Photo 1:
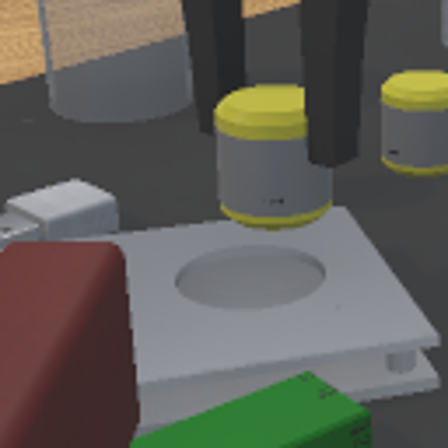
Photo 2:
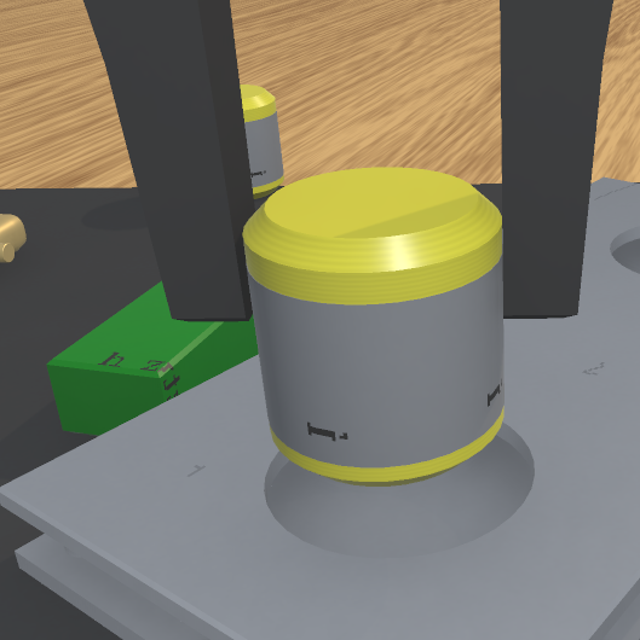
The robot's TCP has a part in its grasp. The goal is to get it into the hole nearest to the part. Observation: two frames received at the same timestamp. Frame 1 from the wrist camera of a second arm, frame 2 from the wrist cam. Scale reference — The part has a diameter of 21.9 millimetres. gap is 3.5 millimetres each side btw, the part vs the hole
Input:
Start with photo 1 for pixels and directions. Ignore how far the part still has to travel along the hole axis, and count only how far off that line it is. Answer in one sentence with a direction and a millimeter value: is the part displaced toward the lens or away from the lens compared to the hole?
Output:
It is displaced 6.2 mm away from the lens.
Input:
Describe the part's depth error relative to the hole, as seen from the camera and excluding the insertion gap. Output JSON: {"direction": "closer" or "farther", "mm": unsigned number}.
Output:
{"direction": "farther", "mm": 6.2}
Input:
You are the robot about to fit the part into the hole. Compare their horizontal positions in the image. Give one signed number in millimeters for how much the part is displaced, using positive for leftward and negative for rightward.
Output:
-5.6 mm
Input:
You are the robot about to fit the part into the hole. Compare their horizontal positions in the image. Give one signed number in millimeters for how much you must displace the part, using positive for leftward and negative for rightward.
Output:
+5.6 mm
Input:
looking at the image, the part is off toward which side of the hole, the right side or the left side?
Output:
the right side
